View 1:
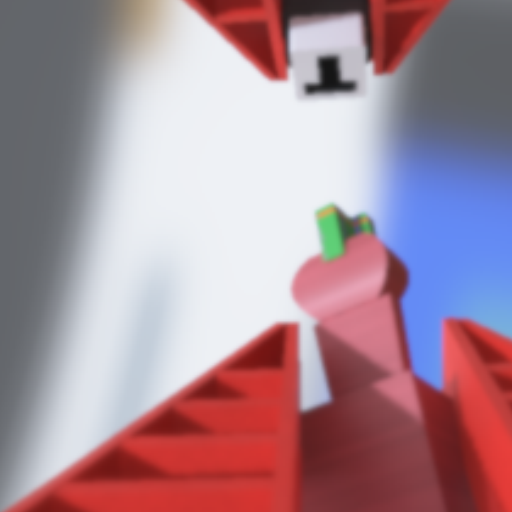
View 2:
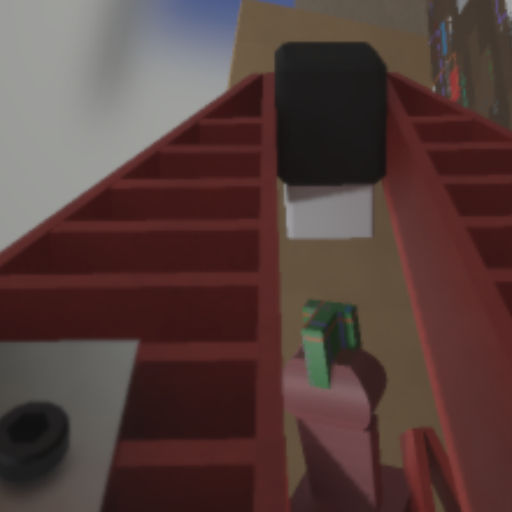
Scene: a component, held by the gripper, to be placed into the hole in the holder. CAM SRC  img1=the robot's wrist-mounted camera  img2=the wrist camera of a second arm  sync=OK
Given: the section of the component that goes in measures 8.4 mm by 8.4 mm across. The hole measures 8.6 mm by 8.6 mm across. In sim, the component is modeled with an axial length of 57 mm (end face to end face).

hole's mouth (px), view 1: [329, 74]
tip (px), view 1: [336, 217]
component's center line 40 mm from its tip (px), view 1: [390, 477]
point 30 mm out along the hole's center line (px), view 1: [336, 234]
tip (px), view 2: [321, 315]
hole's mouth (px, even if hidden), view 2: [328, 219]
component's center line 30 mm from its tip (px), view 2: [346, 491]
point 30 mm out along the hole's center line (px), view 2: [328, 420]
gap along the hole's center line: 2.0 cm
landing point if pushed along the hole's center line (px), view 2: [321, 190]
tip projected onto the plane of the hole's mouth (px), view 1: [332, 118]
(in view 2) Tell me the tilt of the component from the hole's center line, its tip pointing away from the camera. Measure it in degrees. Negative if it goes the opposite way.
-1
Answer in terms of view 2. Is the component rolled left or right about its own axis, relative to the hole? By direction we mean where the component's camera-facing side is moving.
left
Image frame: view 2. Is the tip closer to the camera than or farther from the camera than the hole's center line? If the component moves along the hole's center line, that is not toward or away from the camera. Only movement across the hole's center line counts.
farther
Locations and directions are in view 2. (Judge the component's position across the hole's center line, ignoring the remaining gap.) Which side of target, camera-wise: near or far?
Far.
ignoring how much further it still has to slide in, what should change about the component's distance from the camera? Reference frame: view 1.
make it closer
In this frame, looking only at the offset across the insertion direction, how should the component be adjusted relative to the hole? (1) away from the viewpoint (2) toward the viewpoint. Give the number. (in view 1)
2
